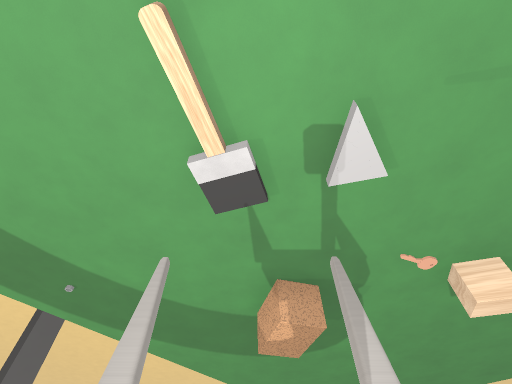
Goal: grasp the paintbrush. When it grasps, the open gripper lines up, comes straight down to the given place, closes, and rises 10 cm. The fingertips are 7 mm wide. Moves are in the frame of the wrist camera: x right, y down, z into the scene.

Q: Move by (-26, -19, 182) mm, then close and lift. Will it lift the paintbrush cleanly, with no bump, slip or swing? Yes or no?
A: No

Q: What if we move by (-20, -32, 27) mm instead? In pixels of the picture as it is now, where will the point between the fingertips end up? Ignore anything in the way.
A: (216, 192)

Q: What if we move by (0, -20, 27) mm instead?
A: (251, 213)

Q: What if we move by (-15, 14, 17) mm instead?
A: (223, 278)

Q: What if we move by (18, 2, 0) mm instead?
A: (288, 265)

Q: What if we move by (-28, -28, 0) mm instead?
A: (190, 200)

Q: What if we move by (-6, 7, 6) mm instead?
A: (239, 271)

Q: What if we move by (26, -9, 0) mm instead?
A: (304, 240)
